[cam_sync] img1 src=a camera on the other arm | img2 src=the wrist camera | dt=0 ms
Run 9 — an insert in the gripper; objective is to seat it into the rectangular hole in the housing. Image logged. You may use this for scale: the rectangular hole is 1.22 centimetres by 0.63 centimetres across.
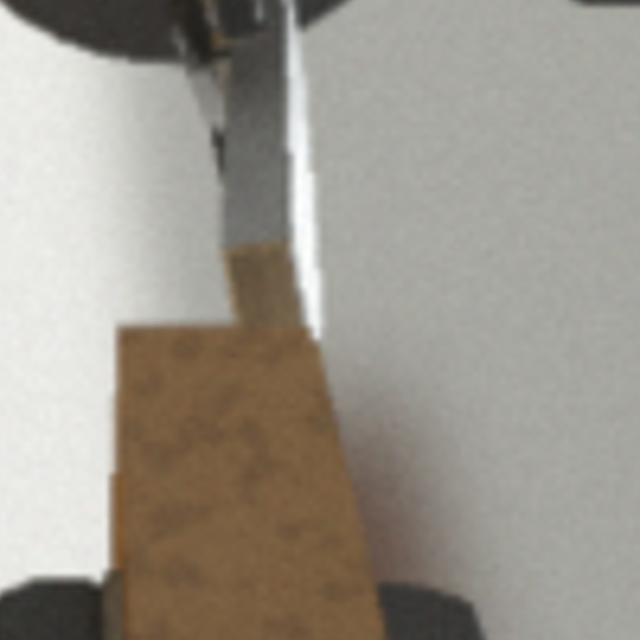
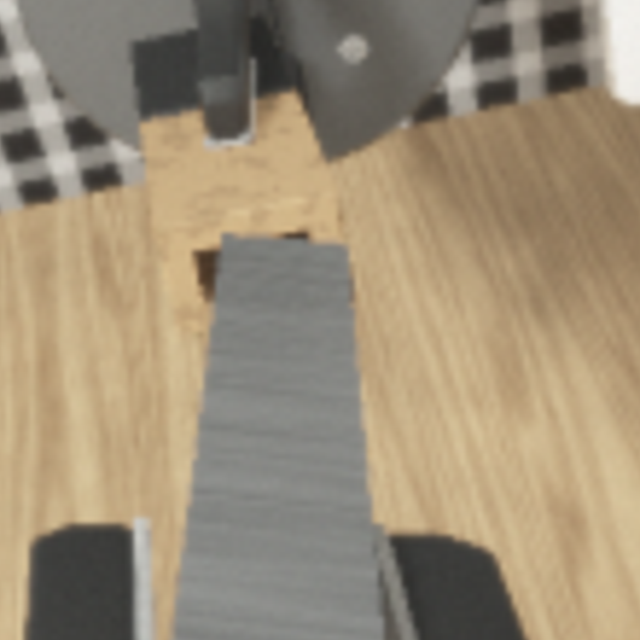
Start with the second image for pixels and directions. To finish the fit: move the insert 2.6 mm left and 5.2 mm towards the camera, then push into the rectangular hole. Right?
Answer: Not yet. That move goes the wrong way. Tilt the insert's tail end 7° right and 8° away from the camera, pivoting on its tip. Turn it 13° counterclockwise, as seen from its tail end. Move the insert 2.6 mm left and 5.2 mm away from the camera. Then push it straight in.
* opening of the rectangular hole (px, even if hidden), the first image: (207, 429)
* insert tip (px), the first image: (270, 315)
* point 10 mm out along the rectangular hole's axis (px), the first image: (195, 333)
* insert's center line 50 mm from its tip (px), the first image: (268, 62)
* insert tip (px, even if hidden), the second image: (283, 264)
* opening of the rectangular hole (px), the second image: (256, 267)
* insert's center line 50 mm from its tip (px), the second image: (276, 614)
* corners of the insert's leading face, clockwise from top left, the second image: (228, 236), (340, 246), (338, 291), (226, 281)
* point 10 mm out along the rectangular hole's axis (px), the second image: (270, 320)
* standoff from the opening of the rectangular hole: 9.4 mm
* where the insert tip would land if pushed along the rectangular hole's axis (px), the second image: (268, 216)
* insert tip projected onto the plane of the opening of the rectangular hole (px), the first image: (287, 406)
